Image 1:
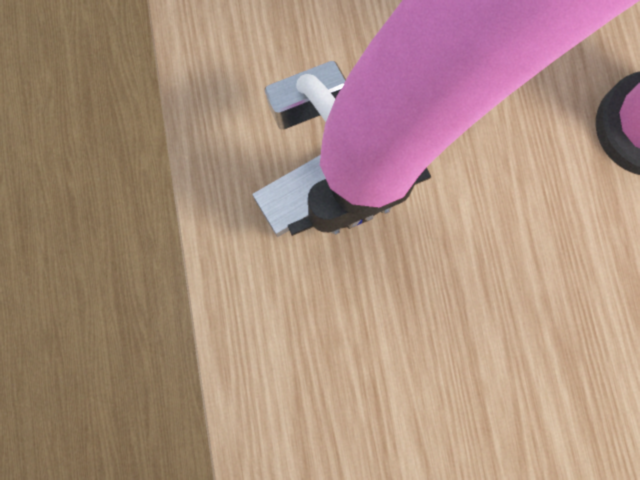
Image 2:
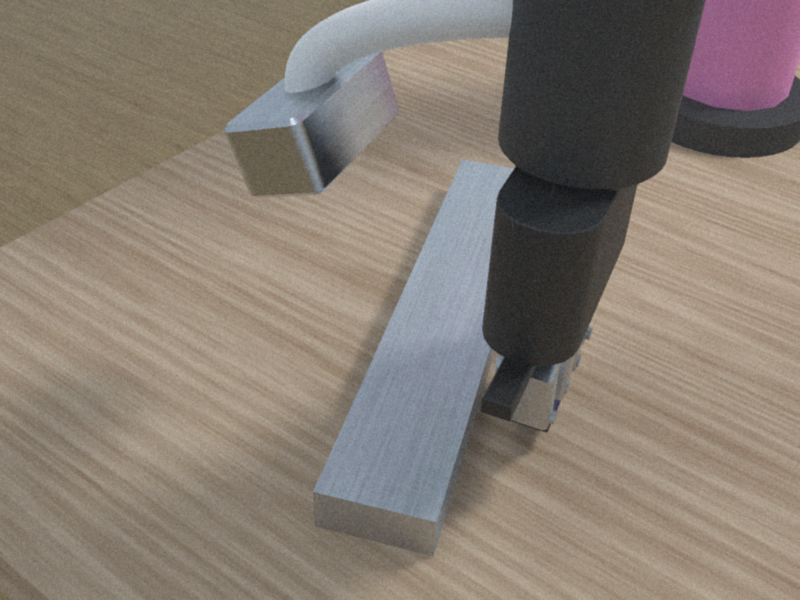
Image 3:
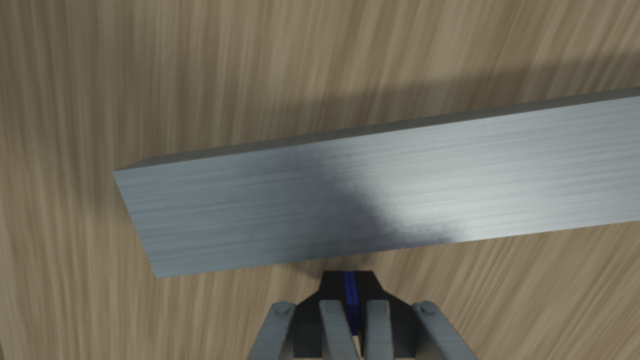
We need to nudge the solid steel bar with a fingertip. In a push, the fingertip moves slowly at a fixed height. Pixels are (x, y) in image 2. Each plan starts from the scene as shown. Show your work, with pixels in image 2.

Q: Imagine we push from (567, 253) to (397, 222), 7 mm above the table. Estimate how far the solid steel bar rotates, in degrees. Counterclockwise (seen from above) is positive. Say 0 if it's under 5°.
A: Center of mass: (450, 316)
Looking along the push, its line passes 57 mm right of the center of mass.
Pushing on the right turns it counterclockwise.
Answer: 32

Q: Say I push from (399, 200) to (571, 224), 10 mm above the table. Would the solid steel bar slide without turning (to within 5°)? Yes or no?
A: Center of mass: (450, 316)
Looking along the push, its line passes 72 mm left of the center of mass.
Pushing on the left turns it clockwise.
Answer: No

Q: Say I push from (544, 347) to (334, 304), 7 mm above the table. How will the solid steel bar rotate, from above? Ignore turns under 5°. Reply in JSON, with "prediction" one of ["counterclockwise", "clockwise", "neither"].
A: Center of mass: (450, 316)
Looking along the push, its line passes 5 mm left of the center of mass.
Pushing on the left turns it clockwise.
Answer: {"prediction": "clockwise"}

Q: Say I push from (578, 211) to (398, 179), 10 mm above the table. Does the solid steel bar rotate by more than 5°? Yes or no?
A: Center of mass: (450, 316)
Looking along the push, its line passes 87 mm right of the center of mass.
Pushing on the right turns it counterclockwise.
Answer: Yes

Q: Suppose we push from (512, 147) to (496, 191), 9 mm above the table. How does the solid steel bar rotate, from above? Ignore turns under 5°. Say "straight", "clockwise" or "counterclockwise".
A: Center of mass: (450, 316)
The line of the push goes through the center of mass.
That leaves almost no lever to turn it.
Answer: straight

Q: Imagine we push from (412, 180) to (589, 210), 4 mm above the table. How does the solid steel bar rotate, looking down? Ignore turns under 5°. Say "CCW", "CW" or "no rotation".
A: Center of mass: (450, 316)
Looking along the push, its line passes 97 mm left of the center of mass.
Pushing on the left turns it clockwise.
Answer: CW

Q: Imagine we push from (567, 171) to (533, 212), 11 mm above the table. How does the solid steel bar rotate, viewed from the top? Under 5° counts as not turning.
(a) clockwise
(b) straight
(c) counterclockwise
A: Center of mass: (450, 316)
The line of the push goes through the center of mass.
That leaves almost no lever to turn it.
Answer: b

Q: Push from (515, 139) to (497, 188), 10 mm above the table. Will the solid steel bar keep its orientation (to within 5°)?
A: Center of mass: (450, 316)
The line of the push goes through the center of mass.
That leaves almost no lever to turn it.
Answer: Yes
